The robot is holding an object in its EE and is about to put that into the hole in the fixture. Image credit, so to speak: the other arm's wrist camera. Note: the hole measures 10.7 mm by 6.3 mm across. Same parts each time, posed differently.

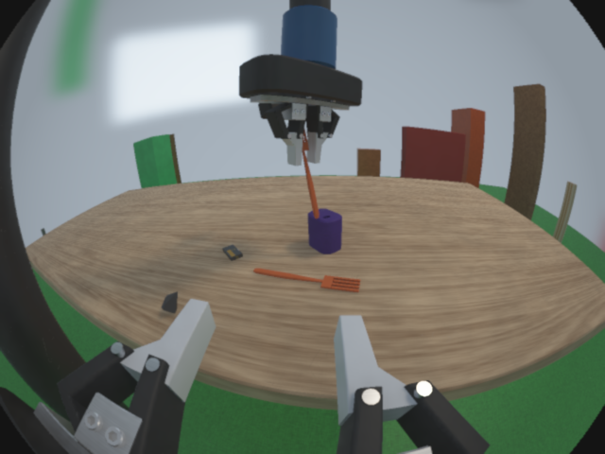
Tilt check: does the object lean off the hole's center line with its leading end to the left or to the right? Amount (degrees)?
right, 9°
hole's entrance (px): (326, 216)
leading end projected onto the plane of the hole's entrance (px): (317, 218)
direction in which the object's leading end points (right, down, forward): [0.21, 0.92, 0.33]

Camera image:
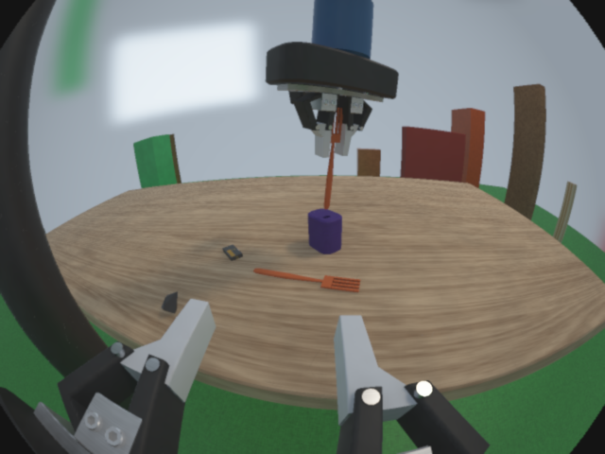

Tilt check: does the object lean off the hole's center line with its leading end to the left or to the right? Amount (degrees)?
left, 6°
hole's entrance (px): (326, 216)
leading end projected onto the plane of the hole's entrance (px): (326, 216)
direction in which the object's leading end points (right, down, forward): [-0.05, 0.84, 0.54]

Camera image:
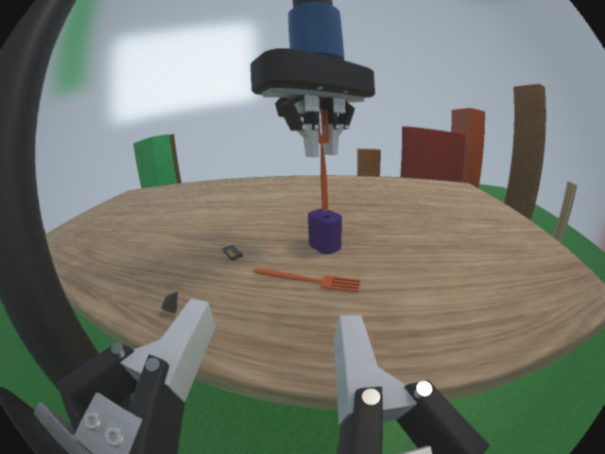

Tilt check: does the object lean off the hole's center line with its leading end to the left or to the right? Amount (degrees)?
right, 1°
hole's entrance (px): (326, 216)
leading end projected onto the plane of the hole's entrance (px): (325, 216)
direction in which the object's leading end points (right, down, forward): [0.08, 0.90, 0.42]

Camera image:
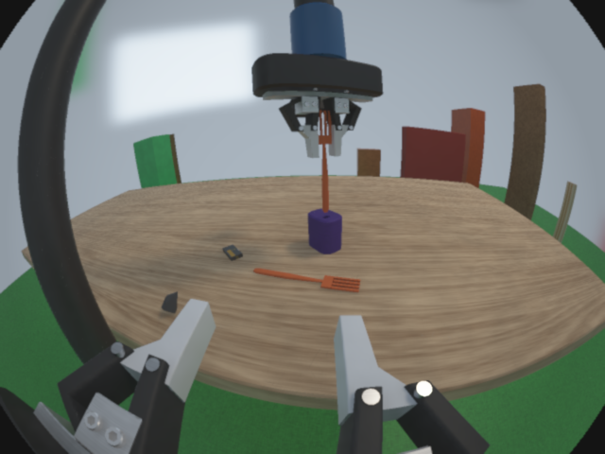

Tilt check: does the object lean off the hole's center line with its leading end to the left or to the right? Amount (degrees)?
0°
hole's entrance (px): (326, 216)
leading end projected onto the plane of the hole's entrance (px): (325, 217)
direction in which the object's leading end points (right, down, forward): [0.05, 0.91, 0.42]

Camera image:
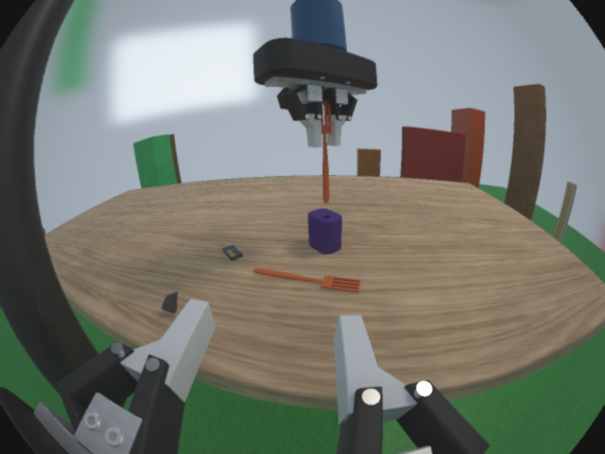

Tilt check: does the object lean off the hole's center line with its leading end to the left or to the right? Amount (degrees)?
0°
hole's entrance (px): (326, 216)
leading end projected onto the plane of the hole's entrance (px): (326, 216)
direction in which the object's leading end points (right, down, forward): [0.05, 0.91, 0.42]

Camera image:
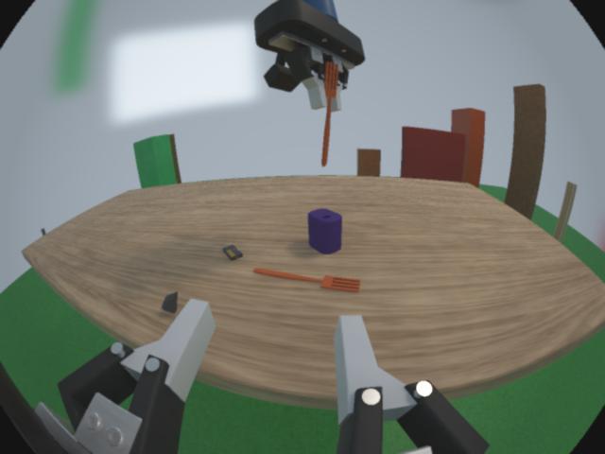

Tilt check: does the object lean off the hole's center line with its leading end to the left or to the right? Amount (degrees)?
left, 7°
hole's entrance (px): (326, 216)
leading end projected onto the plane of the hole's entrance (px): (324, 214)
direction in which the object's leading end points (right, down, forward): [-0.05, 0.81, 0.59]

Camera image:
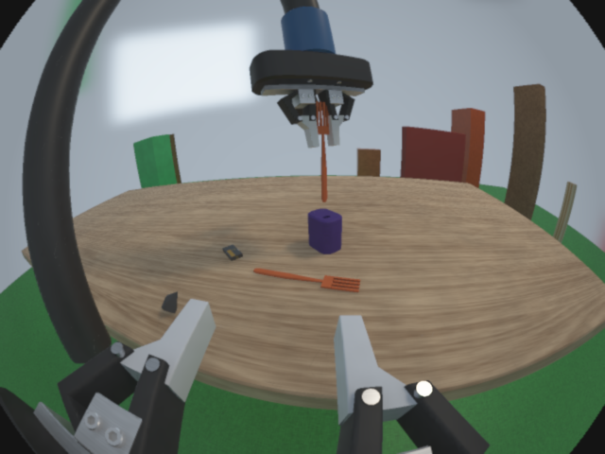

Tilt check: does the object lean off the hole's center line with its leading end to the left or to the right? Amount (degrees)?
0°
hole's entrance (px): (326, 216)
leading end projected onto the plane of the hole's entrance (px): (324, 215)
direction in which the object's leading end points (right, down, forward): [0.04, 0.92, 0.38]

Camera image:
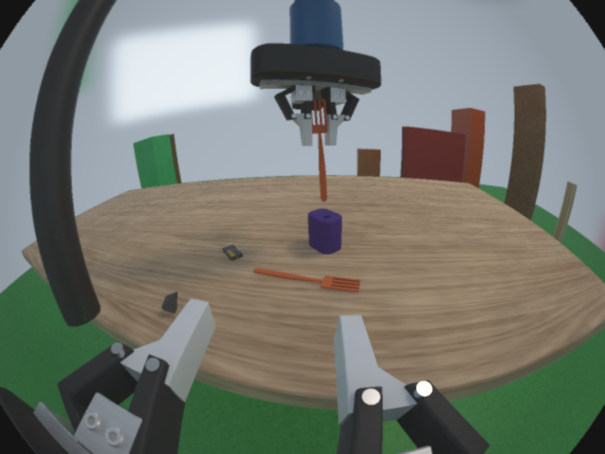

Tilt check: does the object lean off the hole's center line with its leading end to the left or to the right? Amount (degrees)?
right, 2°
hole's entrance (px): (326, 216)
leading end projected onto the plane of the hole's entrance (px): (324, 216)
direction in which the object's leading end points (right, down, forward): [0.09, 0.89, 0.44]
